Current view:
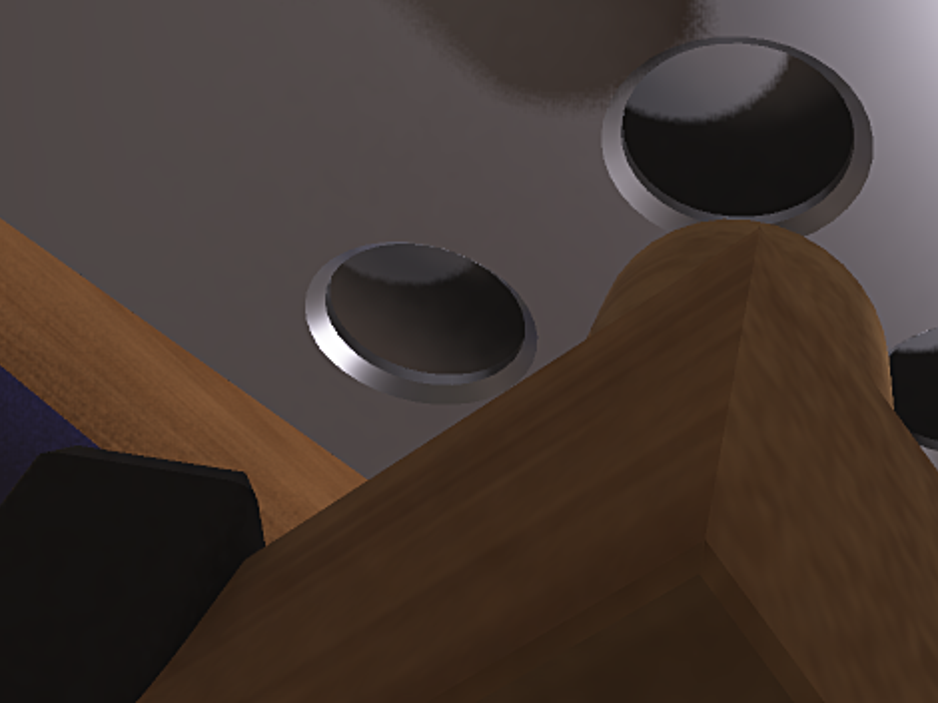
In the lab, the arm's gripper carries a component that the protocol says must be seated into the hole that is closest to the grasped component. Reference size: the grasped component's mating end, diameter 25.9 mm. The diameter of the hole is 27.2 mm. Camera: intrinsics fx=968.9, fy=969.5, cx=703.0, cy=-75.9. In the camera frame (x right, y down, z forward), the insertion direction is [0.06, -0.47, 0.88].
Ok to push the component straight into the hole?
Not yet. Swing the component's tail end 4° right and 21° to the far side, pivoting on its tip. Shift the component 1.4 mm left. Then slide it straight in.
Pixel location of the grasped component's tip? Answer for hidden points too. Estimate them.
[740, 351]
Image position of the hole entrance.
[736, 149]
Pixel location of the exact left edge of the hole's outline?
[618, 142]
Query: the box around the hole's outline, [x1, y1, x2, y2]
[619, 52, 855, 236]
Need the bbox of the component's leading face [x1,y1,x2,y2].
[614, 228, 871, 470]
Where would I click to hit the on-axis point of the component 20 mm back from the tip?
[713, 510]
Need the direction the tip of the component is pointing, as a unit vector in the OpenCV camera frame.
[0.13, -0.12, 0.98]
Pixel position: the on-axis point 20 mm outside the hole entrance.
[728, 288]
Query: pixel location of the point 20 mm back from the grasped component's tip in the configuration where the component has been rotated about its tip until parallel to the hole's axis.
[732, 591]
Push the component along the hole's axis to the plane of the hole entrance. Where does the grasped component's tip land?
[748, 147]
